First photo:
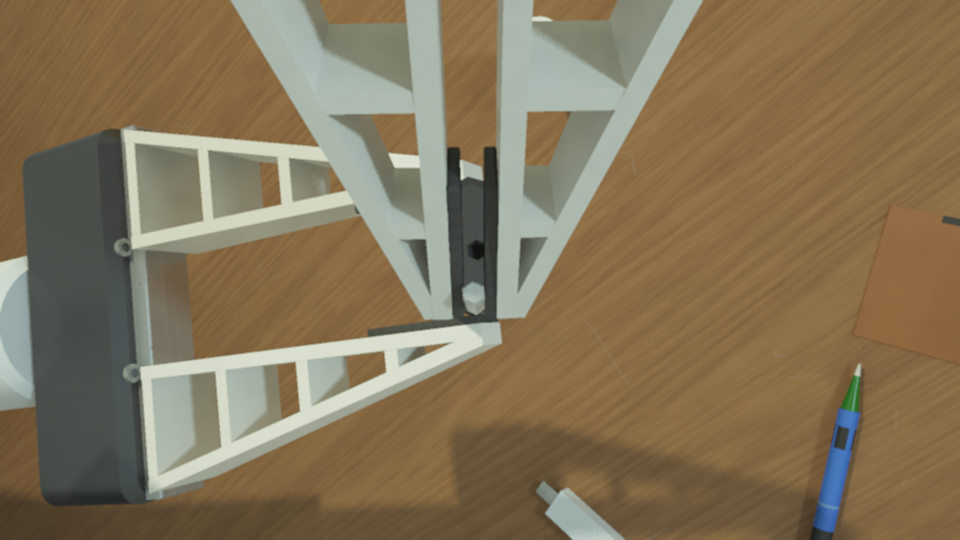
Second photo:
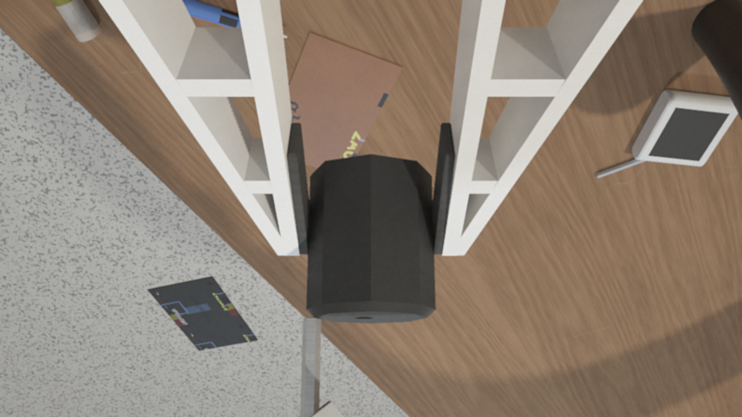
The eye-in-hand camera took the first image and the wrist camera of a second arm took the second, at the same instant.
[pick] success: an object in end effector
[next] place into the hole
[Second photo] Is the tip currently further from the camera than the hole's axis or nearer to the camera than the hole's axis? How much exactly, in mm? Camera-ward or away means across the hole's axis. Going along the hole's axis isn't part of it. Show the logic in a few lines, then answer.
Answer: Tip at (312, 318), hole at (363, 318)
Gap along the axis ≈ 0.2 mm
Pushed straight in, it lands at (312, 317)
Its miss has a component of 0.5 px nearer to the camera
Scale that way ≈ 0.5 px/mm
Offset = 0.5 / 0.5 = 1.0 mm
Answer: Nearer, 1.0 mm

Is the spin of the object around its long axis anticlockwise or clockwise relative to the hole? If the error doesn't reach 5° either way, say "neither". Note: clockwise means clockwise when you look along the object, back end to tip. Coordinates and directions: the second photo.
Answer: neither

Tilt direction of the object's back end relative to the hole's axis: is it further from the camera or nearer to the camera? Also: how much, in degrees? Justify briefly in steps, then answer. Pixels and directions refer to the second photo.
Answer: If it were straight, the object would be seen about 84° from end-on
It's seen about 83° from end-on
Its back end leans 84 - 83 = 1° nearer to the camera, so its tip points further from the camera
Answer: Nearer, 1°
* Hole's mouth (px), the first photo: (476, 249)
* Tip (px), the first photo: (475, 305)
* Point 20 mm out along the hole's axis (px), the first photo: (477, 235)
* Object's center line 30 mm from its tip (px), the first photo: (473, 293)
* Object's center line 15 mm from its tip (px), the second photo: (310, 391)
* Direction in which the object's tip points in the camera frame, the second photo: [0.00, -0.96, 0.29]
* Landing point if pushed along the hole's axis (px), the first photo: (475, 305)
